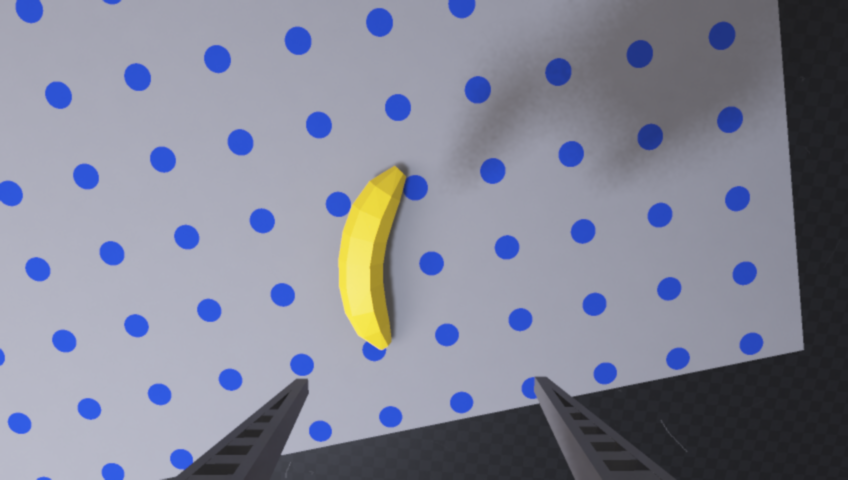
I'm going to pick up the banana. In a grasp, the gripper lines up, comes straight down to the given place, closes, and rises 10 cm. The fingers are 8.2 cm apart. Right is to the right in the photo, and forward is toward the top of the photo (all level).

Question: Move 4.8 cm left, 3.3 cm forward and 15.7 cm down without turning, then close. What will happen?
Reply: It's held firmly, and lifts cleanly.
